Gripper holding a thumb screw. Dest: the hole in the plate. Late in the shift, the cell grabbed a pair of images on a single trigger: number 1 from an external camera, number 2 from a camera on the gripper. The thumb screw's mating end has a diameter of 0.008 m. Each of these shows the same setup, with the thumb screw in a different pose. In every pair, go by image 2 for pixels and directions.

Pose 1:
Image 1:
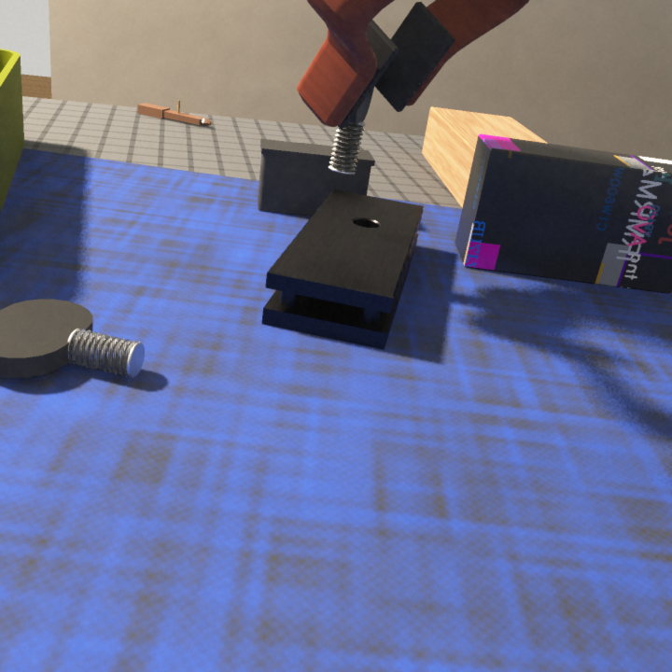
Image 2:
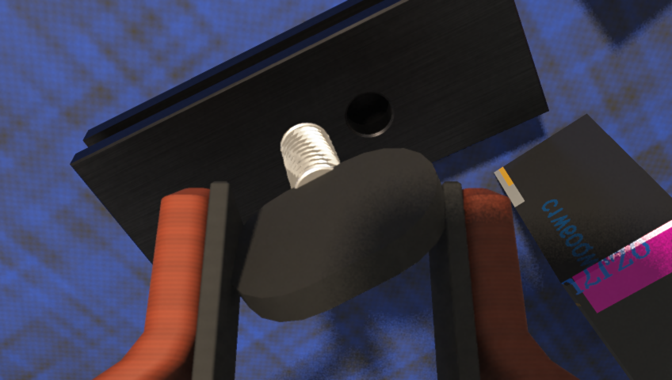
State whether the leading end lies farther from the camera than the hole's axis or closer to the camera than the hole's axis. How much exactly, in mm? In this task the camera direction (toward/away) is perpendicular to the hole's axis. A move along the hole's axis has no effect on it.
closer, 6 mm

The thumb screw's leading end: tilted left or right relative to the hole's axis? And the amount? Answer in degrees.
left, 6.3°

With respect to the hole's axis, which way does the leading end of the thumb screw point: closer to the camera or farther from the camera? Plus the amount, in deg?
closer, 1.5°
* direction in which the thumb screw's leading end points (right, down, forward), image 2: [-0.20, -0.51, 0.83]

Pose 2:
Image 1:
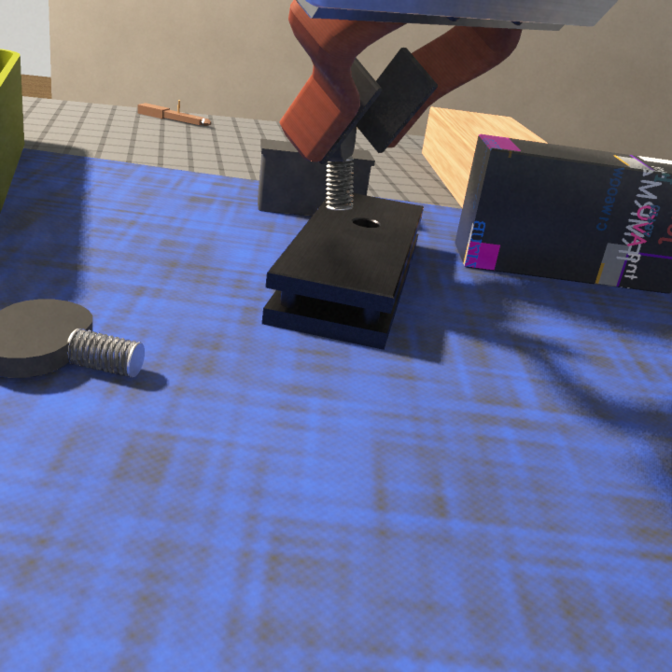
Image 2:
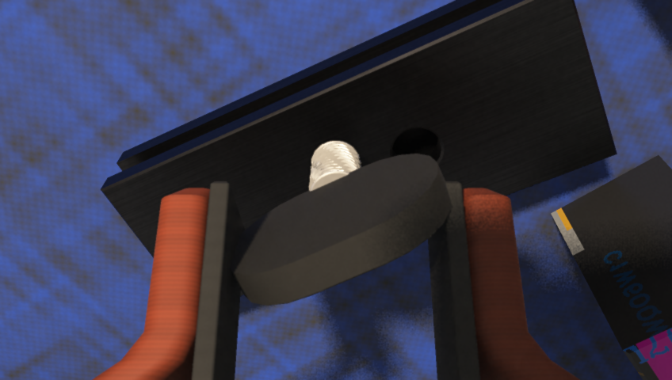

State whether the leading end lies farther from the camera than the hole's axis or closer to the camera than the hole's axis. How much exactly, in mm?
closer, 3 mm

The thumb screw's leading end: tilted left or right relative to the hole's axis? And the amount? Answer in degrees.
left, 1.7°

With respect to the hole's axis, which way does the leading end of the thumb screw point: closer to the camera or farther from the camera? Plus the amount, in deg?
farther, 9.4°
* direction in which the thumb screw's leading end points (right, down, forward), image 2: [-0.01, -0.37, 0.93]

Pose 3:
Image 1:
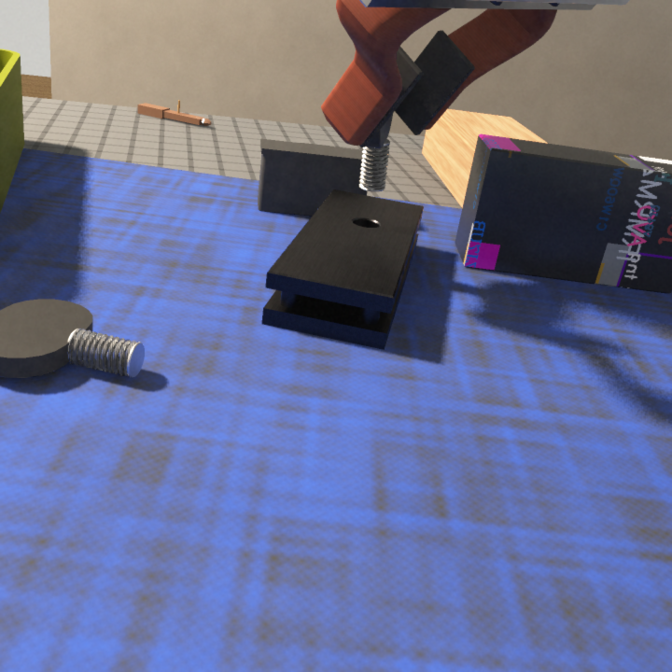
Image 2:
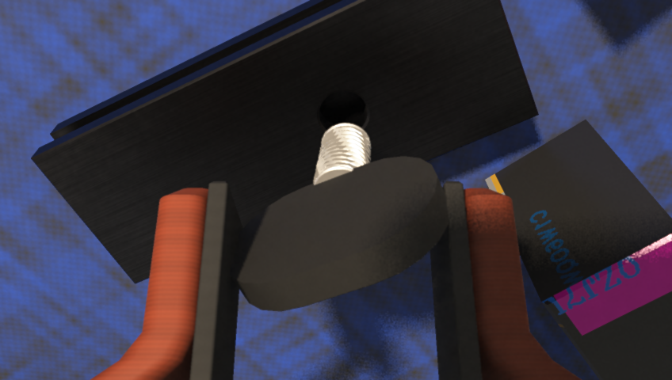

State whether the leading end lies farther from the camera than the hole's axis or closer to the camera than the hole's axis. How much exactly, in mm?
0 mm

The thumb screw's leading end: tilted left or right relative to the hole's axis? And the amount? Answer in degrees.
right, 5.8°

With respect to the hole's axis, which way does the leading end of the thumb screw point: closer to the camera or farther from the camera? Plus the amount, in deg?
farther, 0.7°
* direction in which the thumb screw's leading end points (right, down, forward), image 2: [0.07, -0.51, 0.86]

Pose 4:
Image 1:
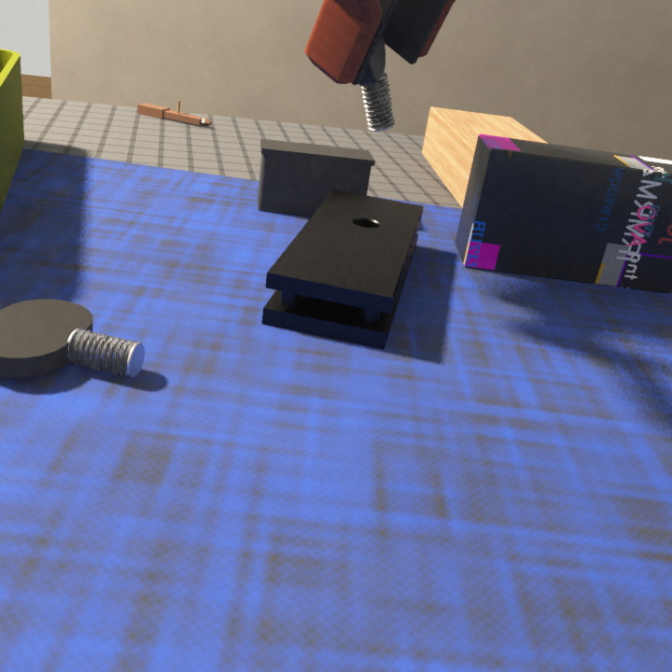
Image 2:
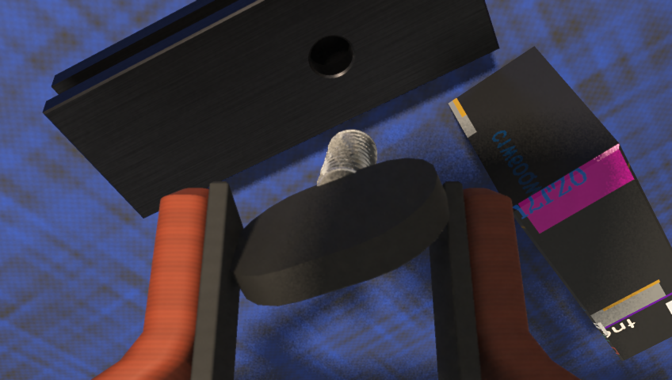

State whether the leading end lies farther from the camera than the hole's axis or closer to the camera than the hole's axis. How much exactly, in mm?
farther, 1 mm

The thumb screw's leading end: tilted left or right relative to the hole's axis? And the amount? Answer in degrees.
right, 11.9°

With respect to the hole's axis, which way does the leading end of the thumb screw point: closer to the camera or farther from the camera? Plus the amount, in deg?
farther, 16.3°
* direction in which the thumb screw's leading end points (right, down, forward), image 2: [0.11, -0.46, 0.88]
